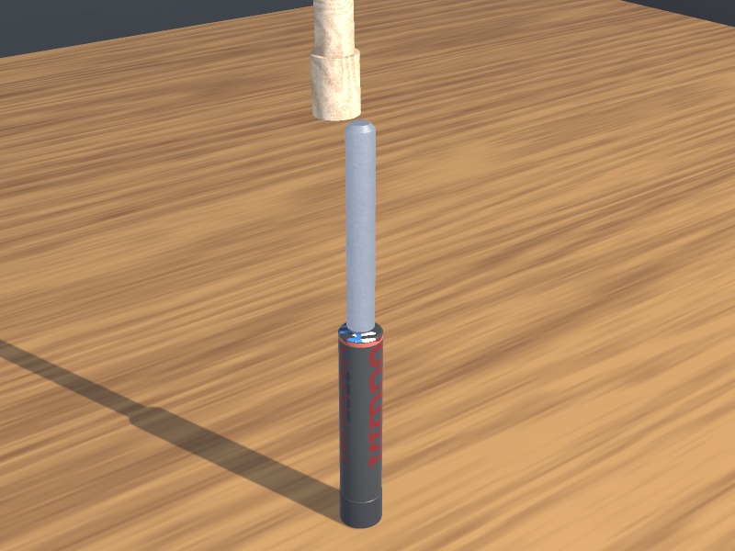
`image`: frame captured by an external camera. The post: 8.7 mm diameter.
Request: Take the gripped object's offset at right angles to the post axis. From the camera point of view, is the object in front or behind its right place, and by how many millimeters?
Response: Behind, 4.8 mm
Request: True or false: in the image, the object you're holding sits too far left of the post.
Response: True
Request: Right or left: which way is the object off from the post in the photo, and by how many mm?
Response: Left, 6.7 mm
